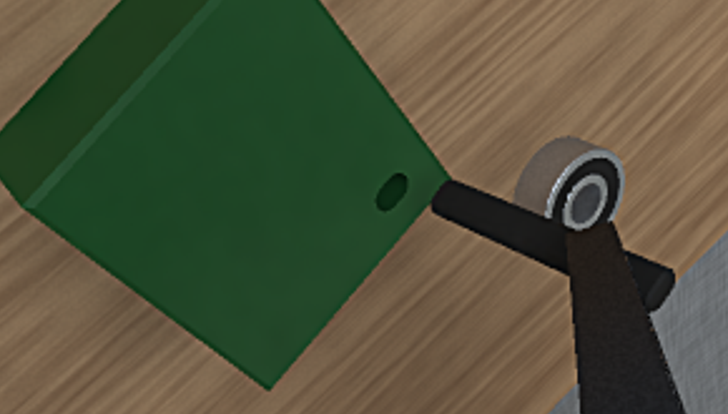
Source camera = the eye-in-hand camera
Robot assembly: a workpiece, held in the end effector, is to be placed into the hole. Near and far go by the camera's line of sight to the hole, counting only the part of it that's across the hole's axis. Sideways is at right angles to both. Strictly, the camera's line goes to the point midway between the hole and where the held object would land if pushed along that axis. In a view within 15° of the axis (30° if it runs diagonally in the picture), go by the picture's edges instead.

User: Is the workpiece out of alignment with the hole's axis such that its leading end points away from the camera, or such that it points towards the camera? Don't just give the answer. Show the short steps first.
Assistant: Leading end at (442, 195)
30 mm back along its center line: (575, 253)
If it were straight, that would be at (564, 260)
The difference has a component of 5.7 px away from the camera
At about 3.58 px/mm, that's 5.7 / 3.58 = 1.6 mm
Its back end leans asin(1.6 / 30) = 3° that way, so its leading end points towards the camera
=> towards
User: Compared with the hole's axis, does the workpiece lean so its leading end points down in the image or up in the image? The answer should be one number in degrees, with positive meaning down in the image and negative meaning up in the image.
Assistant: 3
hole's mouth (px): (392, 192)
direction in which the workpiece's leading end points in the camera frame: [-0.58, -0.33, 0.74]
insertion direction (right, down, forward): [-0.52, -0.37, 0.77]
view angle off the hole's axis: 44°
